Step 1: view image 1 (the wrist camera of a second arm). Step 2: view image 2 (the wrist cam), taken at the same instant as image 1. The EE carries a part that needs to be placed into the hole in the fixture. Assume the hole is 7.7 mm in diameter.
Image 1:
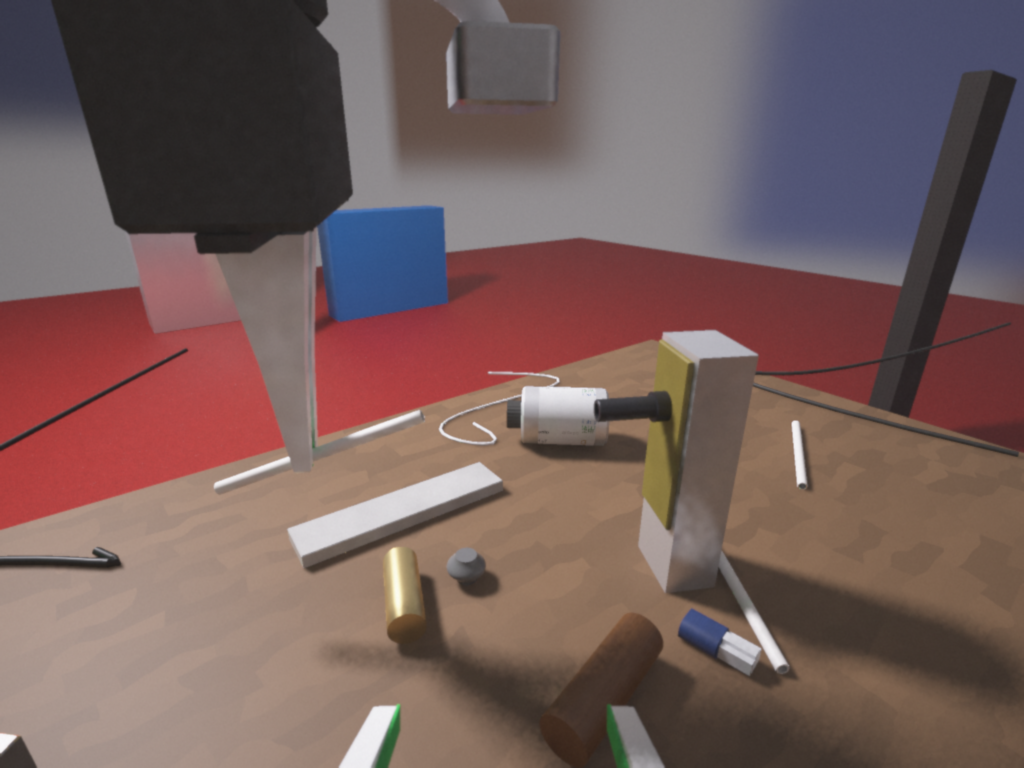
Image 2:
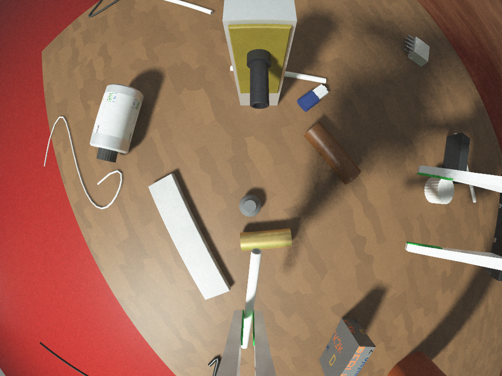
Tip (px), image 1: (422, 416)
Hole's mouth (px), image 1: (596, 410)
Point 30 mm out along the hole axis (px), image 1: (535, 414)
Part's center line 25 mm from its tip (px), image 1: (372, 433)
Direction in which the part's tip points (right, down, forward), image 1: [0.94, -0.33, -0.08]
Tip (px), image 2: (256, 251)
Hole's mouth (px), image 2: (259, 105)
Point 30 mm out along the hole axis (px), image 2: (259, 156)
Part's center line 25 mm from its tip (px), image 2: (252, 282)
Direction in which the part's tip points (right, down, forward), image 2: [0.09, -0.93, -0.34]
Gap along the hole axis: 0.0831 m
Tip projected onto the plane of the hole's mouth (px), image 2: (256, 104)
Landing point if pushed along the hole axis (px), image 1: (595, 404)
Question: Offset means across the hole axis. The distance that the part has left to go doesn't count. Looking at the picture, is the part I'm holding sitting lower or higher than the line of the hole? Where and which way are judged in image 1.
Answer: higher
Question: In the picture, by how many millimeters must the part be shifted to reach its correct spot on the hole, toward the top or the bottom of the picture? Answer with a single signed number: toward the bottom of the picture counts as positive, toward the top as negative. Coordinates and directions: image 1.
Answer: +3.0 mm
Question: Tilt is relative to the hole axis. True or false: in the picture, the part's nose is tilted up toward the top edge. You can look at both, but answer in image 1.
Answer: True
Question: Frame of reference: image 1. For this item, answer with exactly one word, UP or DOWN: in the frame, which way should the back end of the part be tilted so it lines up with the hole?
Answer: UP
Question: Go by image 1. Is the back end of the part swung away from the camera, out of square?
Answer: Yes
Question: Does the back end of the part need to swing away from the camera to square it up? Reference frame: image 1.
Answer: No
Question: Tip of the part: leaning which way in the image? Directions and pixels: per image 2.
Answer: Right
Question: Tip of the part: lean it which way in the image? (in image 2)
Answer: Left
